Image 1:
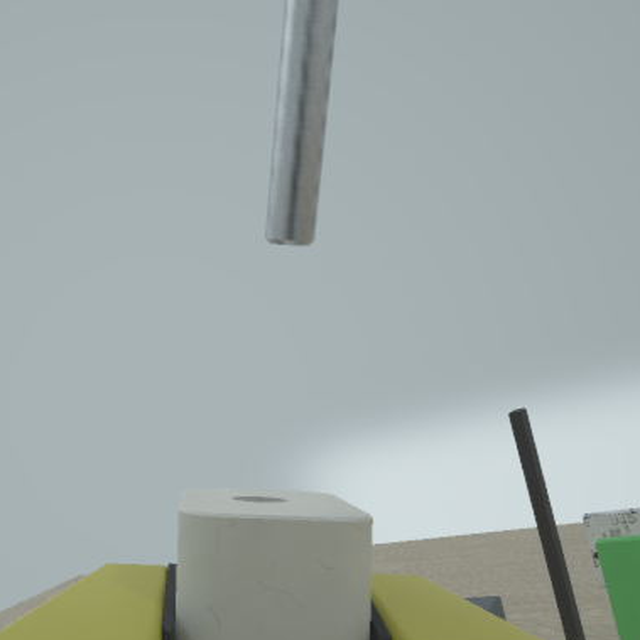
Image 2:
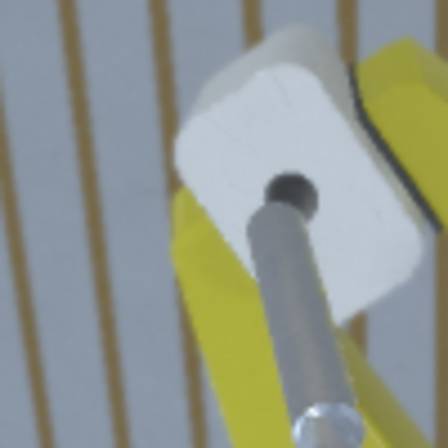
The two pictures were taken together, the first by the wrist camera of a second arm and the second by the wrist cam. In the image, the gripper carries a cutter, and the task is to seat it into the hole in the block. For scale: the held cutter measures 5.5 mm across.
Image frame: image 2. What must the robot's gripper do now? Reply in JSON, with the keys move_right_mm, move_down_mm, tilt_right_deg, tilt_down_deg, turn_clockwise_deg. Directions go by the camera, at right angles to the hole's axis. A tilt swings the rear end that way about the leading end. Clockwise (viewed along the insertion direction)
{"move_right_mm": -0.4, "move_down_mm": 4.4, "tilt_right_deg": -10, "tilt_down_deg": -12, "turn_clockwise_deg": 0}
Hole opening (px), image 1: (259, 499)
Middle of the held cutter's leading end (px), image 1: (289, 244)
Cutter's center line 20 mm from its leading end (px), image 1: (307, 49)
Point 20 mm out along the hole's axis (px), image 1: (265, 311)
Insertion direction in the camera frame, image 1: [-0.03, 1.00, -0.02]
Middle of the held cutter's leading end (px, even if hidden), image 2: (275, 227)
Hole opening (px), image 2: (291, 200)
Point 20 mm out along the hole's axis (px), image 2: (279, 251)
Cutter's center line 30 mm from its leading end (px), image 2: (320, 400)
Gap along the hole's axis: 0.0280 m
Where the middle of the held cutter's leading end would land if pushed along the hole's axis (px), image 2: (293, 158)
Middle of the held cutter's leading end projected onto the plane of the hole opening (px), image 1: (281, 497)
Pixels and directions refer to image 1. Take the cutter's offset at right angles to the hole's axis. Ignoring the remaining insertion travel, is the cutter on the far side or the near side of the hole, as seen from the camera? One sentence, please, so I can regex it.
It is on the far side.
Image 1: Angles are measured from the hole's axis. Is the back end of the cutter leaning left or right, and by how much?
Right, 3.5°
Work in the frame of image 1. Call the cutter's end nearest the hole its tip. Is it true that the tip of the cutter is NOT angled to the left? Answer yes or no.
no
